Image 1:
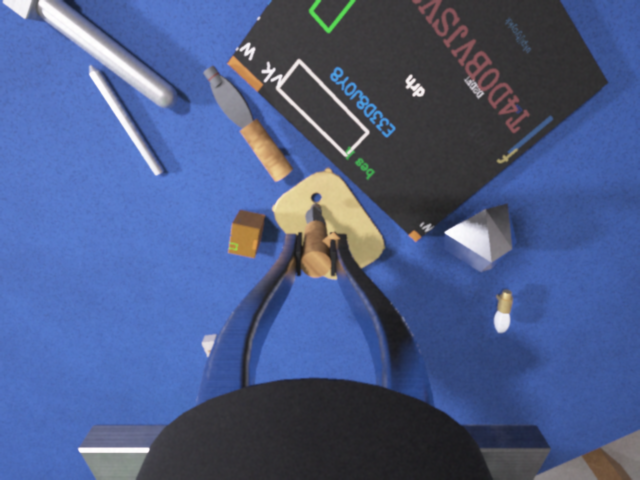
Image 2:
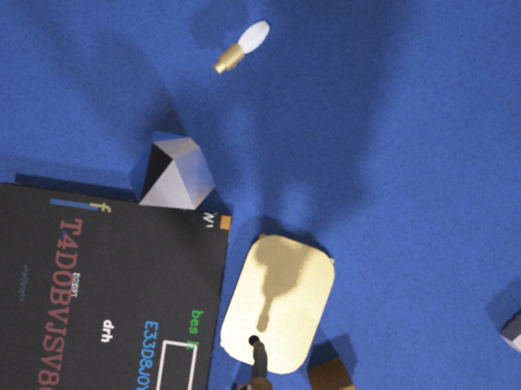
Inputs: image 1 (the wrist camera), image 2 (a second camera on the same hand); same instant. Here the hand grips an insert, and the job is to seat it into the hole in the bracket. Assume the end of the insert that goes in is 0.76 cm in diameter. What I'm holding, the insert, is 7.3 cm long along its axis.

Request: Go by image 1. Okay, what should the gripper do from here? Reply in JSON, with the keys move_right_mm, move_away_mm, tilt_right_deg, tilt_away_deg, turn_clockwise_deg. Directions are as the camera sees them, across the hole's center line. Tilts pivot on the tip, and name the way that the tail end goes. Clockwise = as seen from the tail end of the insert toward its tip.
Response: {"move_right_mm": 0.1, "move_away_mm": -3.7, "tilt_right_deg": 0, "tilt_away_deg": 0, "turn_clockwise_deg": 0}
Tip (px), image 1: (316, 208)
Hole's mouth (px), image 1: (316, 198)
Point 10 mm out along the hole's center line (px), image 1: (316, 203)
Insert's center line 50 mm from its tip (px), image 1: (315, 242)
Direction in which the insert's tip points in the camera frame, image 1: [0.00, -0.47, 0.89]
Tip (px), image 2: (258, 346)
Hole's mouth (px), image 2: (254, 340)
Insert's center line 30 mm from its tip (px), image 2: (259, 382)
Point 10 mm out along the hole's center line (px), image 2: (253, 349)
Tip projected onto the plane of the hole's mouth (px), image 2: (258, 337)
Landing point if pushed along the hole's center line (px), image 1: (316, 202)
